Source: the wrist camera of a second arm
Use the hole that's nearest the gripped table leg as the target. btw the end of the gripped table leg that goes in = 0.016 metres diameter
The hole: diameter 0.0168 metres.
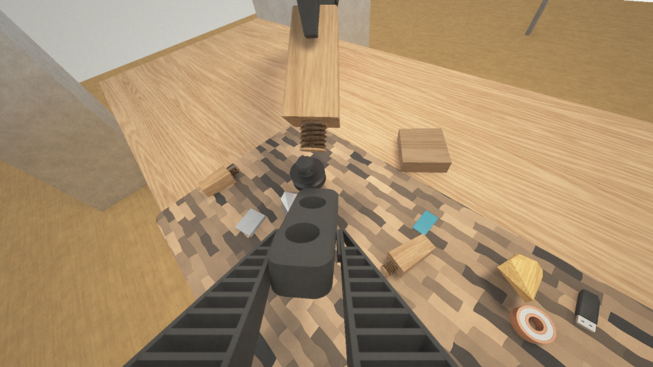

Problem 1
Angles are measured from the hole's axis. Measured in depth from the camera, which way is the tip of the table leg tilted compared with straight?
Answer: Toward the camera
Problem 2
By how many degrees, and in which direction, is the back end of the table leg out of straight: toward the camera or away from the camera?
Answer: 17°, away from the camera
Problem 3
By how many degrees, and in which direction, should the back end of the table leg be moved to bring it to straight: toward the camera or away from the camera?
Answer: 17°, toward the camera
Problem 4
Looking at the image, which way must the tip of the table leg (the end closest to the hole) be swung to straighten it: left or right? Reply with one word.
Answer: right
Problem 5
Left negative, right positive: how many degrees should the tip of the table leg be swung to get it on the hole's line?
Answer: 3°
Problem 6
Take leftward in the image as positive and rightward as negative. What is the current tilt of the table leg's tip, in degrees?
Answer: 3°
